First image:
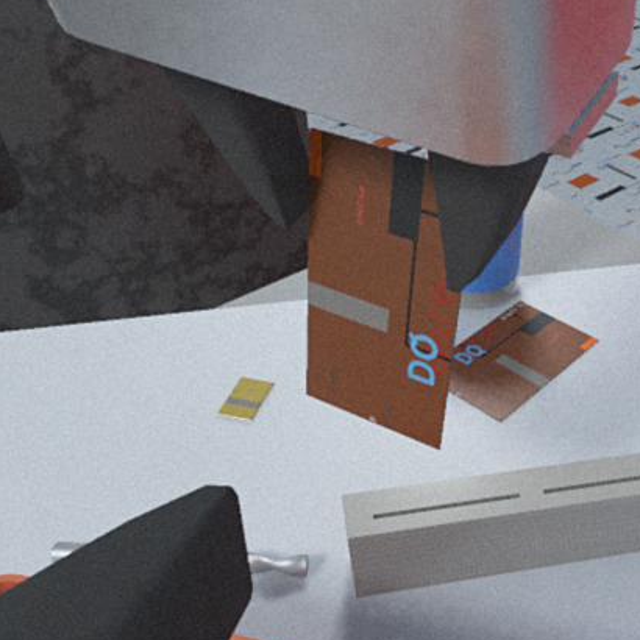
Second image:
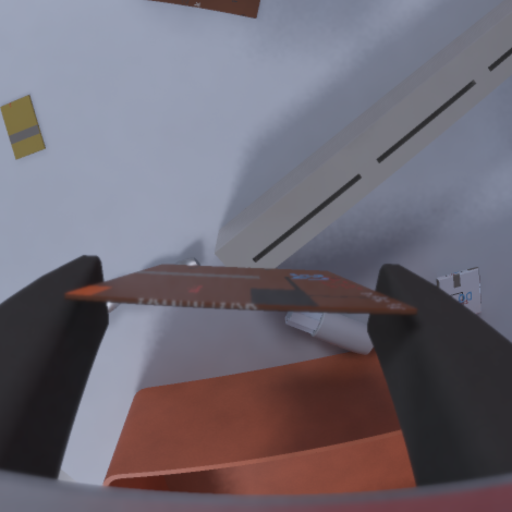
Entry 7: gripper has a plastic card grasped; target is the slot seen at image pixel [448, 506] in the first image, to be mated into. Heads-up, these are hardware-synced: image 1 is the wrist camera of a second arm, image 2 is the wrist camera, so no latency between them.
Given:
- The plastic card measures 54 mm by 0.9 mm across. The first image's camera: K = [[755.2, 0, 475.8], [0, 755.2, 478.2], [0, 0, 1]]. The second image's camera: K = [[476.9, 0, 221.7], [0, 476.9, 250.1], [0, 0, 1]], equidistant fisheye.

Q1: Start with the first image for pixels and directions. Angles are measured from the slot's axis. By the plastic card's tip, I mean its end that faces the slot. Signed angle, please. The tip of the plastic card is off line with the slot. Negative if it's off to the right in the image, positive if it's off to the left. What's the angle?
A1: 7.5°
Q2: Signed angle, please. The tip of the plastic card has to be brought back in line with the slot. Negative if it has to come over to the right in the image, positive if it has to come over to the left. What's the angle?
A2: -7.5°
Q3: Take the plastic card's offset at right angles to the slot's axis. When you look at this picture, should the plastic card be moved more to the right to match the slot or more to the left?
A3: right
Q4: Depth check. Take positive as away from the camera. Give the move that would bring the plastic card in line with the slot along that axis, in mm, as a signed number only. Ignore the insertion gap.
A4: -6.7
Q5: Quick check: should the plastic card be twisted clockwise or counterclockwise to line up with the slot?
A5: counterclockwise
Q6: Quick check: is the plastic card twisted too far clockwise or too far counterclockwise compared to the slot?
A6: clockwise
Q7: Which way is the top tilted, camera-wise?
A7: Away from the camera.
